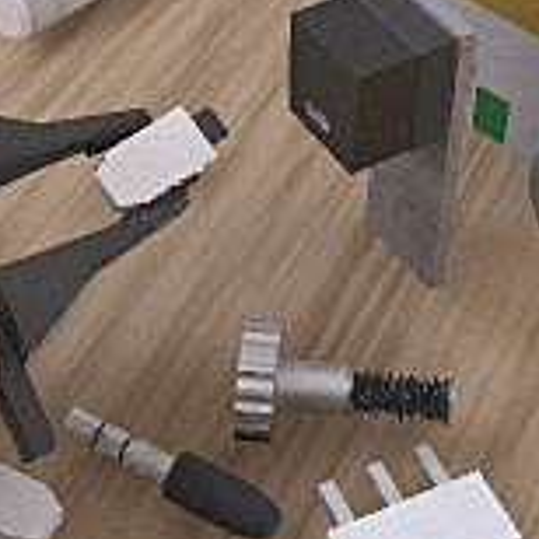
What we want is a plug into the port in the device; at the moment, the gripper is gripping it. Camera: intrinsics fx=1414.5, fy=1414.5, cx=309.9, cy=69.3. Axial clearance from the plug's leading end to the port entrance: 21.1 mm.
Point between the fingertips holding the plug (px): (164, 160)
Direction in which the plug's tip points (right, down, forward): [0.69, -0.45, 0.56]
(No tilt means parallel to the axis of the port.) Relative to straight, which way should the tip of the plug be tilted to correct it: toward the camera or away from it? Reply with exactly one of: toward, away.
toward
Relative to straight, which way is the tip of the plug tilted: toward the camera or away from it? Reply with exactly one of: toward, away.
away
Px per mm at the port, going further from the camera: 1.8
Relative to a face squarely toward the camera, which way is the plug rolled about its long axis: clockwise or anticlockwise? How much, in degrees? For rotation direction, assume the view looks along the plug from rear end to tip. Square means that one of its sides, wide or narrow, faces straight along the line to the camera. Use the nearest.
Hard to tell from this view: probably between 17° clockwise and 28° anticlockwise. A closer look or another angle would help.
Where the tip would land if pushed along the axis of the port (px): (295, 90)
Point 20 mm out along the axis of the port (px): (242, 145)
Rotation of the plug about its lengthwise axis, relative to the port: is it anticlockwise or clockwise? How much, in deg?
Can't tell exactly from this view: probably between 65° clockwise and 20° clockwise. I'd look again from closer, or from another side.
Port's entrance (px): (317, 115)
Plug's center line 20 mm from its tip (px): (152, 162)
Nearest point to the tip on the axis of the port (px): (238, 147)
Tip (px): (218, 120)
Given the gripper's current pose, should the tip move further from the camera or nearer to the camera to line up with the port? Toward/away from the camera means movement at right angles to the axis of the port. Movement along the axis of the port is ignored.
Nearer
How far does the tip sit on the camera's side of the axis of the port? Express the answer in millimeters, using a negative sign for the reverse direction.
-5.8
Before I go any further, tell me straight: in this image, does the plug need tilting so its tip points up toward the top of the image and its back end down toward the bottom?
No
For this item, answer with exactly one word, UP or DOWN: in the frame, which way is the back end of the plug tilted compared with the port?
DOWN
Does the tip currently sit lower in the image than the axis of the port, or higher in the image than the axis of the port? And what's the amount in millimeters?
7.4 mm higher
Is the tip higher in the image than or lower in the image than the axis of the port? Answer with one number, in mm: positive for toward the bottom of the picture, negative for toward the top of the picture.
-7.4
